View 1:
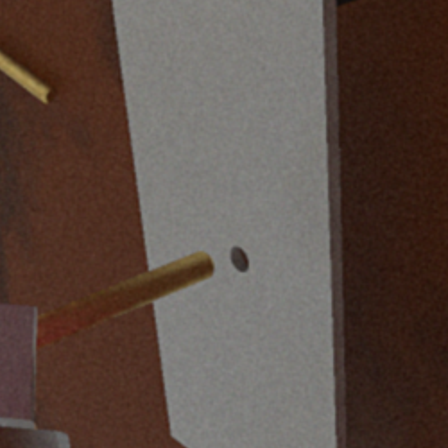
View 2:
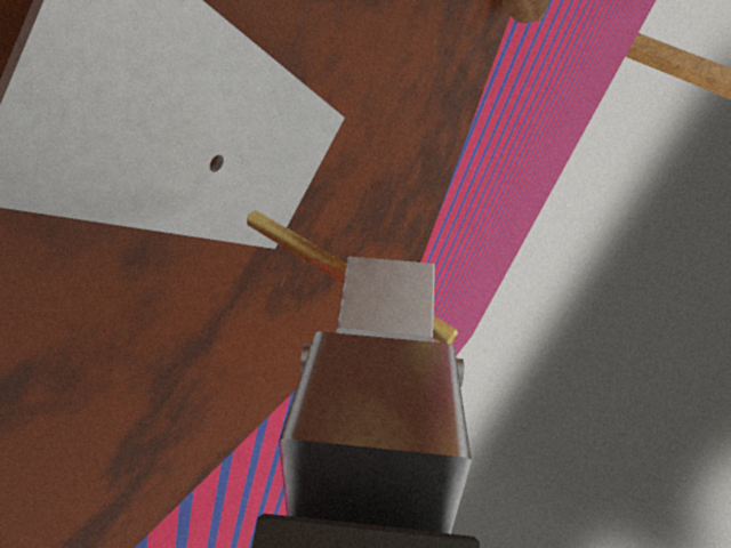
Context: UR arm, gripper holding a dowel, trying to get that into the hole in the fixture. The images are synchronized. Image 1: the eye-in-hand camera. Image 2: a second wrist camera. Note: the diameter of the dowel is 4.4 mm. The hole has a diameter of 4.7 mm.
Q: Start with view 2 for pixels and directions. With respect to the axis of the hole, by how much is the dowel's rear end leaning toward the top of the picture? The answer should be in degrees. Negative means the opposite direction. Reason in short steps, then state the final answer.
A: Leading end at (250, 216)
50 mm back along its center line: (423, 321)
If it were straight, that would be at (420, 326)
The difference has a component of 5.6 px toward the top of the picture
At about 4.61 px/mm, that's 5.6 / 4.61 = 1.2 mm
Its rear end leans asin(1.2 / 50) = 1° that way, so its leading end points toward the bottom of the picture
So: 1

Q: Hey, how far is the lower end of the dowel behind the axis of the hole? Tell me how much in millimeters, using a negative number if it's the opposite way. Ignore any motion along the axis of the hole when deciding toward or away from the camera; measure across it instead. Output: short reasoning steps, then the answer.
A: View 2: leading end at (250, 216), hole at (216, 163)
View 1: leading end at (208, 262), hole at (239, 259)
Let g be the gap along the axis, d the offset away from view 2's camera, and s the offset downward in view 2
s ≈ 6.6 mm
In view 2 it looks 13.1 mm out along the axis: 0.8 g + 0.6 d - 0.02 s = 13.1
In view 1 it looks 4.2 mm out along the axis: 0.83 g - 0.35 d - 0.43 s = 4.2
Solving: g = 11.4 mm, d = 6.9 mm
So: 6.9
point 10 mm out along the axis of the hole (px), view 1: (188, 280)
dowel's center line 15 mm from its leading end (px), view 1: (122, 298)
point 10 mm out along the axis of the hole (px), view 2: (247, 182)
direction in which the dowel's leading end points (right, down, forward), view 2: [-0.81, -0.49, 0.32]
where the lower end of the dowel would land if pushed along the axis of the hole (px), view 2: (217, 195)
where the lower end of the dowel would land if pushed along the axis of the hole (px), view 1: (269, 237)
